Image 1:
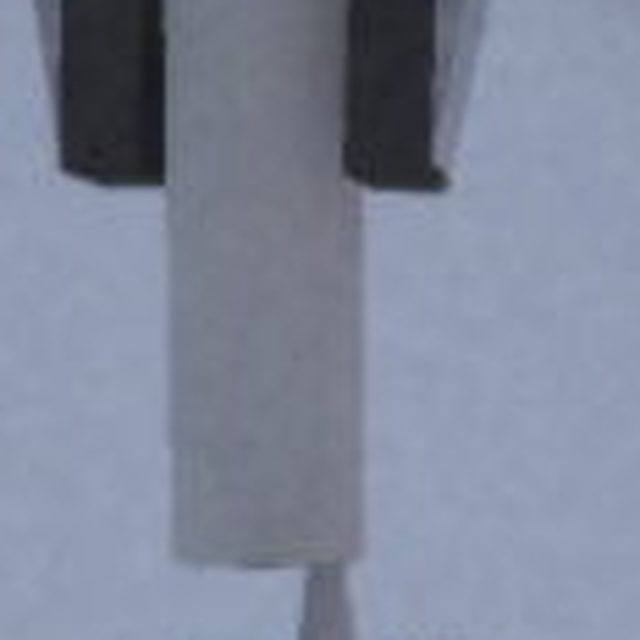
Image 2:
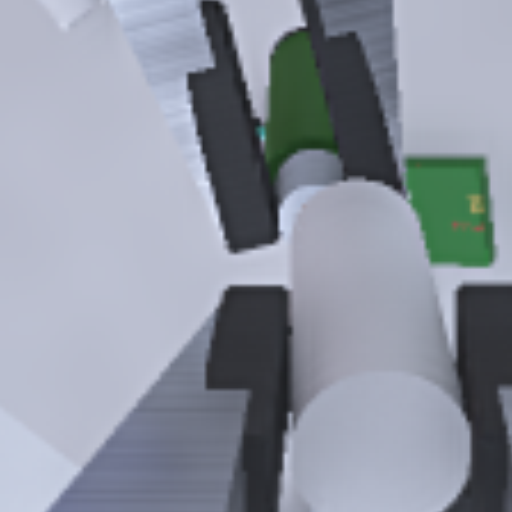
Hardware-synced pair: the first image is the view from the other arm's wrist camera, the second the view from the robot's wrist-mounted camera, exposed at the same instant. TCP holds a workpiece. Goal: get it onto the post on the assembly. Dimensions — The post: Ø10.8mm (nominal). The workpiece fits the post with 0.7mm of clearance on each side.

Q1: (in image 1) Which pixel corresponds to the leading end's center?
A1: [268, 559]
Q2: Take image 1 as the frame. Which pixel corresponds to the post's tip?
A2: [326, 561]
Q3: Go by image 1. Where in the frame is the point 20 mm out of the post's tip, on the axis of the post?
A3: [324, 318]
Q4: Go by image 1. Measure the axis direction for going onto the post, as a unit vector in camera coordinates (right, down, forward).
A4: [0.01, 1.00, 0.08]
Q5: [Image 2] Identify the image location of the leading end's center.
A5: [356, 240]
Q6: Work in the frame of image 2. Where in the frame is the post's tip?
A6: [316, 245]
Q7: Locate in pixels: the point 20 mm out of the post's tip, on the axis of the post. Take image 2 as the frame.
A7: [319, 309]
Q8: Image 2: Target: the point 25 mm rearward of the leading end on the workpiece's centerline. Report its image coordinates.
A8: [366, 322]
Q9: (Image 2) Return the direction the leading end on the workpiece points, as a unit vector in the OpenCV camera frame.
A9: [-0.05, -0.30, 0.95]
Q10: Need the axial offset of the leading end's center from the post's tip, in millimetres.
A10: 0.2
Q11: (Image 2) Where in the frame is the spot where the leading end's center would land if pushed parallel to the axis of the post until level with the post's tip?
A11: [356, 240]
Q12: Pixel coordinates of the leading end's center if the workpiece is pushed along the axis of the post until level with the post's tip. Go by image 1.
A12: [268, 560]
